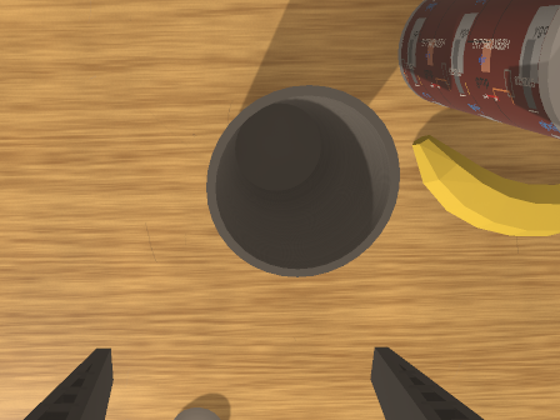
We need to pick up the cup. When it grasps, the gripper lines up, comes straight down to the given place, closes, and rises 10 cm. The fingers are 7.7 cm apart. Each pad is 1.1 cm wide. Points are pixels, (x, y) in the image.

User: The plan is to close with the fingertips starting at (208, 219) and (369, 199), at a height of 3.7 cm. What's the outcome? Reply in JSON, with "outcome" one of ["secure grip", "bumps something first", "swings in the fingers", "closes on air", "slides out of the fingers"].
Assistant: {"outcome": "secure grip"}
